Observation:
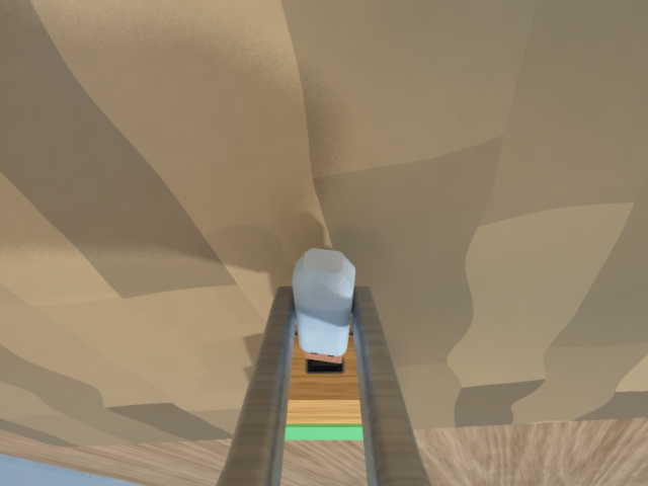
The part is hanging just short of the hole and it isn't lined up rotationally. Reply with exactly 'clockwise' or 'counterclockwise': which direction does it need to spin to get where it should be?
counterclockwise
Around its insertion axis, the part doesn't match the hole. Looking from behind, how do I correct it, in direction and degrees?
Counter-clockwise by 9°
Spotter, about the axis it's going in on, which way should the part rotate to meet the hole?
Counterclockwise
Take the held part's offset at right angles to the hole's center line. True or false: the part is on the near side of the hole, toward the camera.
True
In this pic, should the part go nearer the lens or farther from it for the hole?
Farther
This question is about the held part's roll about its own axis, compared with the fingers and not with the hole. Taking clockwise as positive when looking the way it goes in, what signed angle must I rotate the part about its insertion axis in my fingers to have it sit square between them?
-9°
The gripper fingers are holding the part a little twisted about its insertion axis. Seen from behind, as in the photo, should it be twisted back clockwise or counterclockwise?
Counterclockwise
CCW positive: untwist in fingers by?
+9°
